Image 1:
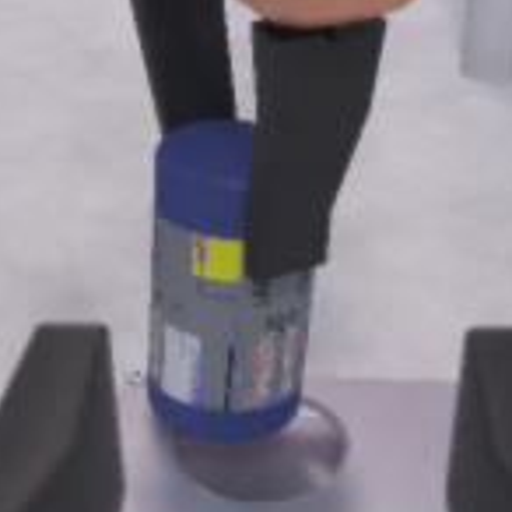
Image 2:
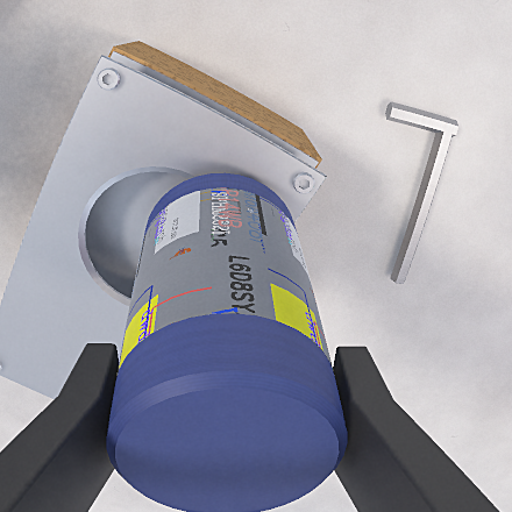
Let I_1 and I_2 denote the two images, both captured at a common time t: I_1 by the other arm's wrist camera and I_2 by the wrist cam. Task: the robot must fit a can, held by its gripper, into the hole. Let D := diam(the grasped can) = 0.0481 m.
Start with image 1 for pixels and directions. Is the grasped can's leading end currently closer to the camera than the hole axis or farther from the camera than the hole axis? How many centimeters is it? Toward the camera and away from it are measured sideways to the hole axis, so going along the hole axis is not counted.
farther, 1.78 cm
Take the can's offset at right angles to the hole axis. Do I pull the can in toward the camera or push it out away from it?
Pull it in toward the camera, 17.8 mm.
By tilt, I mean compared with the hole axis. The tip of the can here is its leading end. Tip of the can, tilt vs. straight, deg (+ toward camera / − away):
4°
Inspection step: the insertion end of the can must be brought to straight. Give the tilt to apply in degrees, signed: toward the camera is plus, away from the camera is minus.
-4°
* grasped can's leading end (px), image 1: (223, 400)
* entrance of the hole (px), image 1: (261, 443)
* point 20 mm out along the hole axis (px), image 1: (261, 391)
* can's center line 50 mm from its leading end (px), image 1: (234, 258)
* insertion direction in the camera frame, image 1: [0.01, 0.82, 0.57]
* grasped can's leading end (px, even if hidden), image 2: (220, 239)
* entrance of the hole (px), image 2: (156, 244)
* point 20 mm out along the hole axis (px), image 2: (148, 273)
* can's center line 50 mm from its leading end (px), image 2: (223, 345)
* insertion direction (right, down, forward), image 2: [0.03, -0.60, 0.80]
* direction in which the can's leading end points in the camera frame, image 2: [0.00, -0.68, 0.73]
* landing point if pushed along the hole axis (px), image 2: (220, 235)
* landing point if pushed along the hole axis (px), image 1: (223, 407)
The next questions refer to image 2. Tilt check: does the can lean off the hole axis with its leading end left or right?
left
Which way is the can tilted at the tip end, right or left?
Left
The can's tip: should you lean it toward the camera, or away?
away
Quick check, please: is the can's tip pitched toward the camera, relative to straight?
Yes
